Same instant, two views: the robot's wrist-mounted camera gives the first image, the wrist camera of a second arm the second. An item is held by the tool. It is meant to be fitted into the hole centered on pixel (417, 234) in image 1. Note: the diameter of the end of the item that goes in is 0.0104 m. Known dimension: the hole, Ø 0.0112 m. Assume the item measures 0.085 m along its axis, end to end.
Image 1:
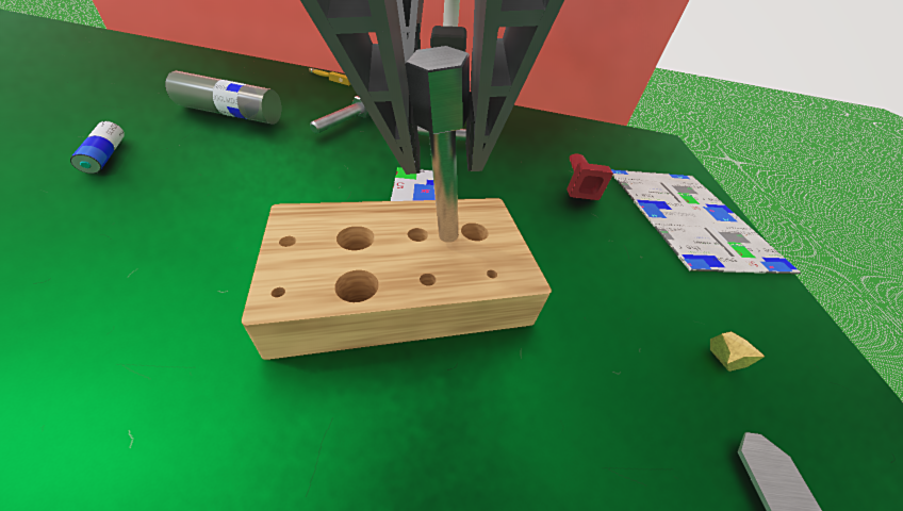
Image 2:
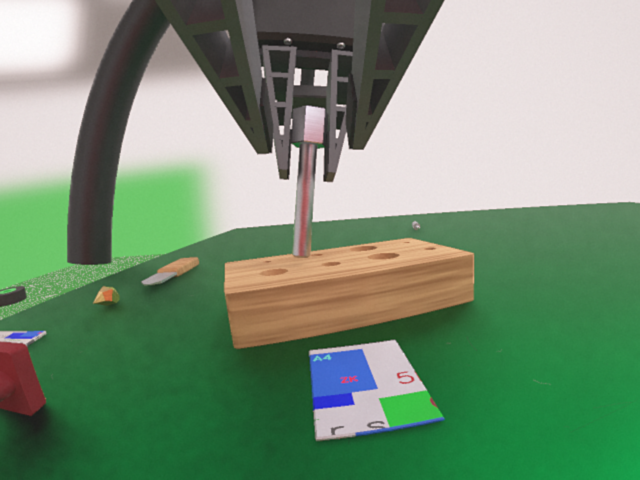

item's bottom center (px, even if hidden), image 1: (448, 236)
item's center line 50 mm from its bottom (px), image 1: (443, 152)
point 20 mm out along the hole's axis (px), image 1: (420, 204)
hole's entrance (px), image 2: (330, 263)
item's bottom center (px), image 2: (301, 257)
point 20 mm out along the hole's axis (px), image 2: (327, 228)
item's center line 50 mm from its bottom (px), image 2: (306, 169)
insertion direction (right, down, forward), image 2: [0.09, 0.99, 0.14]
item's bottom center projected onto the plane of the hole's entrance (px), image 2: (301, 265)
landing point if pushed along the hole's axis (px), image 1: (447, 242)
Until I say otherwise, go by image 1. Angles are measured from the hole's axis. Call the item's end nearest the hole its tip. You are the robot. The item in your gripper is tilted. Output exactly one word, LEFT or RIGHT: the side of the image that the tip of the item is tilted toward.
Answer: RIGHT
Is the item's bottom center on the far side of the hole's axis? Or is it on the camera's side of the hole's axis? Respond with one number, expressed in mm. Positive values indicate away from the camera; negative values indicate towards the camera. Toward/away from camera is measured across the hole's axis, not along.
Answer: -3.9
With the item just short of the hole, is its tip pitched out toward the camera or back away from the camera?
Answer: Back away from the camera
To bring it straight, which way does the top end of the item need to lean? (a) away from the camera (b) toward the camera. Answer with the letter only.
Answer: a
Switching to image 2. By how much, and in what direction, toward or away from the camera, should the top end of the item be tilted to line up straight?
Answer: 6.4° toward the camera
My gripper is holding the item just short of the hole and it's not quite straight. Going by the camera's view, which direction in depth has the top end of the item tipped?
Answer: Away from the camera
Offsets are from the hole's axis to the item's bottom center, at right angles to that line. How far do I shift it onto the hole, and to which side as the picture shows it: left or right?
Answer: 16.3 mm to the right
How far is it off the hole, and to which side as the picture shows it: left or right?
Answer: 16.3 mm to the left
